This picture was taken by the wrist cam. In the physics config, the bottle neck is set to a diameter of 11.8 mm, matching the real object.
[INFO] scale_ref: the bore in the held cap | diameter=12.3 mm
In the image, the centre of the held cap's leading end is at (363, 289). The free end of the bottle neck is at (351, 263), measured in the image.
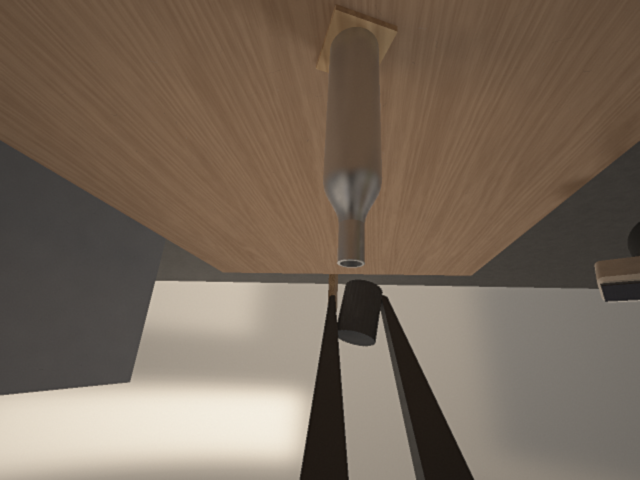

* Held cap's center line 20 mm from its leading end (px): (355, 333)
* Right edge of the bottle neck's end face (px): (364, 264)
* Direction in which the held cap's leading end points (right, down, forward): [0.25, -0.79, 0.55]
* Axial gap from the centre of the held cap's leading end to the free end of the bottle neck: 9.1 mm
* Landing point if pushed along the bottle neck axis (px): (363, 268)
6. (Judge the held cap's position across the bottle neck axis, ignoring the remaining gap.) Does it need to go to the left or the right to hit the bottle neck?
left
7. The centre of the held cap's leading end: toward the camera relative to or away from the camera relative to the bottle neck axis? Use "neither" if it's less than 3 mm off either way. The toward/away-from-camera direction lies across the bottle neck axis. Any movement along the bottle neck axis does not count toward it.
Away
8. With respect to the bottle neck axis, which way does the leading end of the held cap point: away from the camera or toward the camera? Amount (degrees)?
Away, 15°
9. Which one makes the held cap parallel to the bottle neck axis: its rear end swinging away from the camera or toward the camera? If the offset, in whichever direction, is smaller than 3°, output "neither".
Away
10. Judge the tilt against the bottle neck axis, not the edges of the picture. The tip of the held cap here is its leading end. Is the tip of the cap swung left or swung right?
It's swung right.
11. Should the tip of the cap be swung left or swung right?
It should be swung left.
